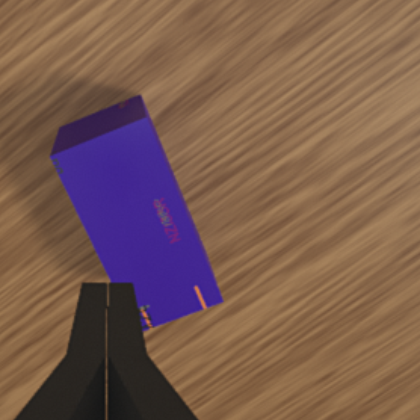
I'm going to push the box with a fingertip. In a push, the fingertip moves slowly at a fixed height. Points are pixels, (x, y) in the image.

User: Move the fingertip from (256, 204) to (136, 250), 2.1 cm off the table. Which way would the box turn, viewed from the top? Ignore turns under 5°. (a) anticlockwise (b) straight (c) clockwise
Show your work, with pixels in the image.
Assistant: In the image, it goes mostly left.
The center of mass is at (138, 211).
The push's line passes below the center of mass.
Pushing left, below the center of mass, turns it clockwise.
Answer: c
